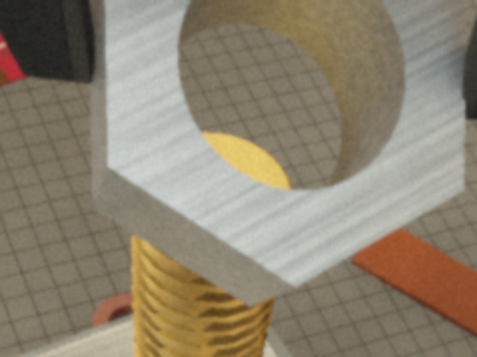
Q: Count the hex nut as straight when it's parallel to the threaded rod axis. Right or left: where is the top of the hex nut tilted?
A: right
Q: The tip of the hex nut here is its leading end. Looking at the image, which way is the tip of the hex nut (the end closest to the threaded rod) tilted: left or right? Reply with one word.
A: left
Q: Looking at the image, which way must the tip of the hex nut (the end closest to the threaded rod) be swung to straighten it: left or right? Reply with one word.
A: right
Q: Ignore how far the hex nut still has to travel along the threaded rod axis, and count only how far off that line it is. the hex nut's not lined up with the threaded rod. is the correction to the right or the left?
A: to the left
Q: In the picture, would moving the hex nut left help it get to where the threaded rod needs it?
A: Yes
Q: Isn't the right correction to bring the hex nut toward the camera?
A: No
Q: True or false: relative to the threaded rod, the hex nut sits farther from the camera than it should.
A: False
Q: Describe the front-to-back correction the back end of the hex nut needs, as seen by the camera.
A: Leaning away from the camera
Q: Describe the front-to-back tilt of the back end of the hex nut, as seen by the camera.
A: Leaning toward the camera
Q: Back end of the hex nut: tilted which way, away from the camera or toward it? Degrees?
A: Toward the camera, 29°
